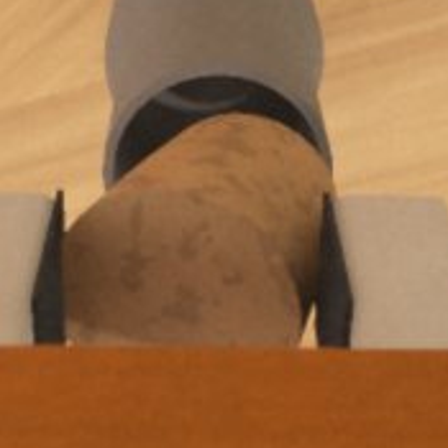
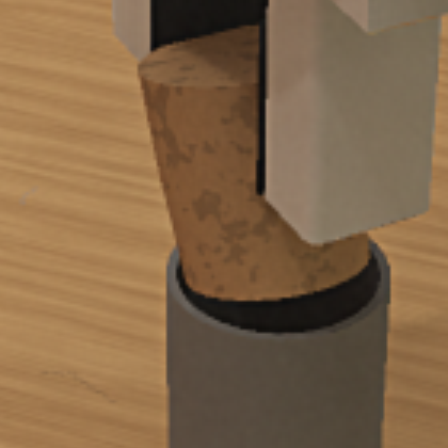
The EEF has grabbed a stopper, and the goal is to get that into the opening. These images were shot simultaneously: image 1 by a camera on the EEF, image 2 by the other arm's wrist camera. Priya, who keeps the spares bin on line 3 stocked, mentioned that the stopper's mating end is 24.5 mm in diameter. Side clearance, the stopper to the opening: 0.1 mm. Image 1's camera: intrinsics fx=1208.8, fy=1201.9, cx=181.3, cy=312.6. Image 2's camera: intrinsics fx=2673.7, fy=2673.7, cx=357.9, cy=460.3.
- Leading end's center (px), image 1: (245, 203)
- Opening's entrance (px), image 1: (217, 174)
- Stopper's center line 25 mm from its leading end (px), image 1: (176, 303)
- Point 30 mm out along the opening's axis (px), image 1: (221, 300)
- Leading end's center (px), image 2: (277, 266)
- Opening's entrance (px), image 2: (278, 272)
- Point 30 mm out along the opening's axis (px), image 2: (283, 57)
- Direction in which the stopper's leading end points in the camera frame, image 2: [0.11, 0.91, 0.40]
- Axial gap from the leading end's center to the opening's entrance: 3.5 mm
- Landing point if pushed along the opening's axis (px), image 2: (276, 290)
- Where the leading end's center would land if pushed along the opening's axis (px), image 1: (244, 190)
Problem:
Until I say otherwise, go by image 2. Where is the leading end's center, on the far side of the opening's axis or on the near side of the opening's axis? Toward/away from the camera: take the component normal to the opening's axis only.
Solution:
Near side
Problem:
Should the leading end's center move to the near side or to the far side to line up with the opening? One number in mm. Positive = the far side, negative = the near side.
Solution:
3.8
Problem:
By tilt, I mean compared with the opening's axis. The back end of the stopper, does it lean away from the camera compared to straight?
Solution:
Yes
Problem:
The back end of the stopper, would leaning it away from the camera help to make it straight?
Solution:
No
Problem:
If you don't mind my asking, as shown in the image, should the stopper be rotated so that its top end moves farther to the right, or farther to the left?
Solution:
Its top end should move 8° farther to the right.
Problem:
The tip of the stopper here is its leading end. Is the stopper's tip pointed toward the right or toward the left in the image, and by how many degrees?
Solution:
Toward the right, 8°
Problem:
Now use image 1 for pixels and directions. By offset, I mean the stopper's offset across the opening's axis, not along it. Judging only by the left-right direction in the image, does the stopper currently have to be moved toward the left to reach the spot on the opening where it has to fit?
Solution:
Yes
